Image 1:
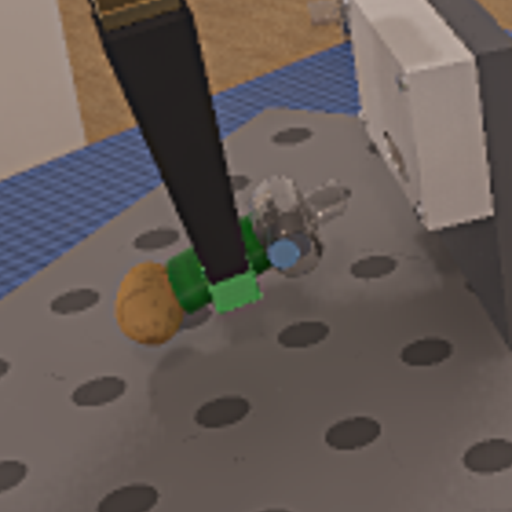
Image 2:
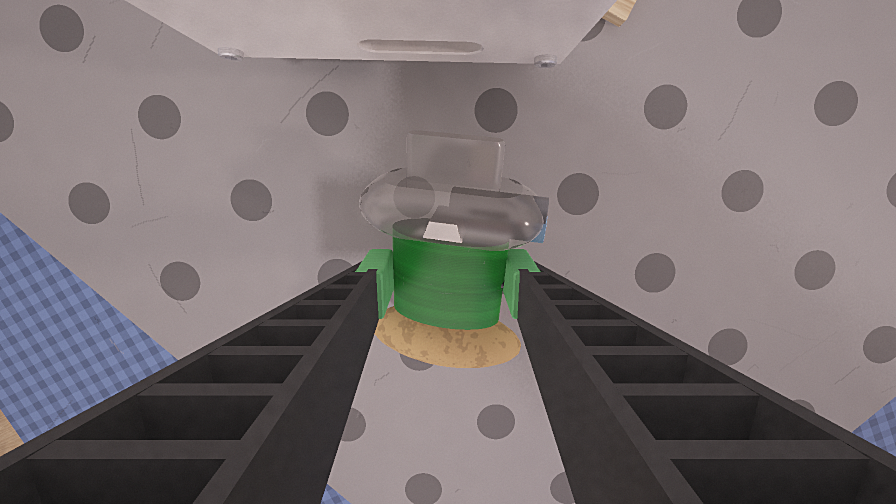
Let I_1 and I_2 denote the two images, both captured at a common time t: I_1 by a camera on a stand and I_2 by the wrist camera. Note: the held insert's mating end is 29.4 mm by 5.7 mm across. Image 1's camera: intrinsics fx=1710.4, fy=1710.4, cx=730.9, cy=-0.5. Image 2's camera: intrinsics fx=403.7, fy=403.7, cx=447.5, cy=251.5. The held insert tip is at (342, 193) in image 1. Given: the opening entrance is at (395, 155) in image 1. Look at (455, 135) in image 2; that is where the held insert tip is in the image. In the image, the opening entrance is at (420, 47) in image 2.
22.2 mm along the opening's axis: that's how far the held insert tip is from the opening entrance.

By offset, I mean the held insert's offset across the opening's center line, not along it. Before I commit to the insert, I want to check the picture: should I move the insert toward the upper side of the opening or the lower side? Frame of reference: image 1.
Move it toward the upper side in the picture.

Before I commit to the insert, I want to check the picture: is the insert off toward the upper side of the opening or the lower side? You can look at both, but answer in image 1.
It's off toward the lower side in the picture.
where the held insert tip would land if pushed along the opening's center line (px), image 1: (404, 178)

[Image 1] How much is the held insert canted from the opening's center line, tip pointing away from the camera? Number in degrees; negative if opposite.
-10
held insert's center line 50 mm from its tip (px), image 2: (447, 280)

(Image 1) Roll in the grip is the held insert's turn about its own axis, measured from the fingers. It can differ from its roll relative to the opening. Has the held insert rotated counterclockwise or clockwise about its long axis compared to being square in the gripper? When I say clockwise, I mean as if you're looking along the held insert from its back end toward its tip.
counterclockwise
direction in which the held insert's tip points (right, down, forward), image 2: [0.05, -0.87, -0.49]
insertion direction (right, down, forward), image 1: [0.91, -0.19, 0.36]
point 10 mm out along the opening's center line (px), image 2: (420, 86)

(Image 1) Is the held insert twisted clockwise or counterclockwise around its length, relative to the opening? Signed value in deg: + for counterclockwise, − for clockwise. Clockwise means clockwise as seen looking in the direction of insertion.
11

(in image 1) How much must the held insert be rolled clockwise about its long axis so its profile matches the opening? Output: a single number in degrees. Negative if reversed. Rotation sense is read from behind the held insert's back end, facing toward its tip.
11
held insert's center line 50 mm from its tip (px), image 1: (215, 266)
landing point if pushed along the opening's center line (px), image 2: (457, 54)

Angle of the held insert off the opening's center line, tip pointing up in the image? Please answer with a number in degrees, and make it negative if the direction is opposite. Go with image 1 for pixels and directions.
17

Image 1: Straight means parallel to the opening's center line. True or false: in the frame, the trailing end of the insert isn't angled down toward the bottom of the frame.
False
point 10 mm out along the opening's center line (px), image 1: (368, 162)

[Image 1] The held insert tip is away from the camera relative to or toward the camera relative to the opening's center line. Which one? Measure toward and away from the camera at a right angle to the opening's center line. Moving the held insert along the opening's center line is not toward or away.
toward

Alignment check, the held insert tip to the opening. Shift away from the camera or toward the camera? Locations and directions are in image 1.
away

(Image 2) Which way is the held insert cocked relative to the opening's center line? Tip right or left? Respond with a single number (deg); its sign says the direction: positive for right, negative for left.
1

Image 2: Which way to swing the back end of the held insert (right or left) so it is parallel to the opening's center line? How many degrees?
right, 1 degree

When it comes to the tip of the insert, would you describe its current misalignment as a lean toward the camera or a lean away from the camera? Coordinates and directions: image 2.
Toward
